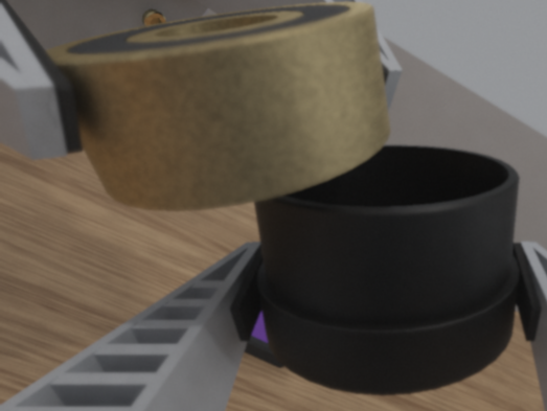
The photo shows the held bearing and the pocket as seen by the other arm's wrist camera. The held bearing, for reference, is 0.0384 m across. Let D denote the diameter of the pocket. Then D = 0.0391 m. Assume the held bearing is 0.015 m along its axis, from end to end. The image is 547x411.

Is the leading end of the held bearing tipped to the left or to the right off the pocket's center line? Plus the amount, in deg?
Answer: 7° right
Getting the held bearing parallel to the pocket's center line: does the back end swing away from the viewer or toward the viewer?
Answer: Away
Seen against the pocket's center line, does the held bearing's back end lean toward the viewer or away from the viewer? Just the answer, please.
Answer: Toward
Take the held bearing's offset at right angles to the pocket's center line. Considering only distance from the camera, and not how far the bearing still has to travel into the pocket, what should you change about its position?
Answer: Move it farther from the camera
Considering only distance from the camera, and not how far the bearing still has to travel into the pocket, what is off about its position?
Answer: It is too close to the camera
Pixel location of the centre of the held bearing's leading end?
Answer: (255, 145)
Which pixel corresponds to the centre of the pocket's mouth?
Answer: (387, 169)
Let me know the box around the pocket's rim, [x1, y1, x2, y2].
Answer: [262, 146, 508, 206]
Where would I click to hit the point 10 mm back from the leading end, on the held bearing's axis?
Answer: (232, 70)
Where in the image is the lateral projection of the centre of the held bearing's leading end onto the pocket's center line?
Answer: (386, 135)
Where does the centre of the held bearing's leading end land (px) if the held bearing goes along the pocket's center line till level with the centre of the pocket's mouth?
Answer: (261, 182)
